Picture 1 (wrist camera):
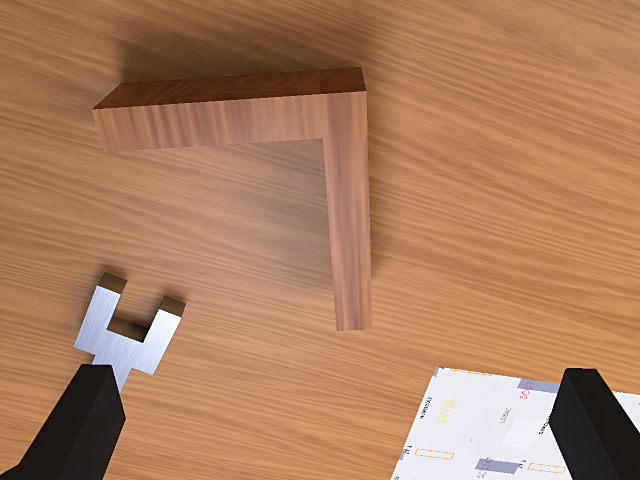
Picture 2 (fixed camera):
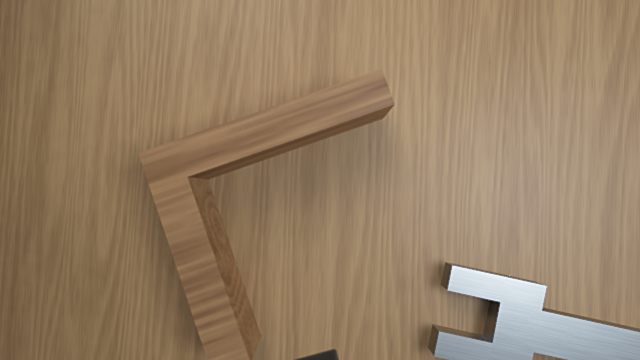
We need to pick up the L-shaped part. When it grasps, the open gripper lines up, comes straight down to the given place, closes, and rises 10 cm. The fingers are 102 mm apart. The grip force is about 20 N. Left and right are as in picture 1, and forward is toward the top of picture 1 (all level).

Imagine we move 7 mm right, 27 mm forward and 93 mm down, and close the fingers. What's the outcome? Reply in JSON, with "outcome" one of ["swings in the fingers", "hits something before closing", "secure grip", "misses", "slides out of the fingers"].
{"outcome": "hits something before closing"}

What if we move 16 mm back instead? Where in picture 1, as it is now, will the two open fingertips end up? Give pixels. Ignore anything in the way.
(131, 439) and (541, 443)

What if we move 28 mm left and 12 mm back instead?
(16, 424) and (431, 428)

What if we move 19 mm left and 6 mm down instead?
(48, 375) and (468, 378)

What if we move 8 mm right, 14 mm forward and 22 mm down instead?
(168, 289) and (569, 292)

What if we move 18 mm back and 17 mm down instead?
(150, 391) and (519, 394)
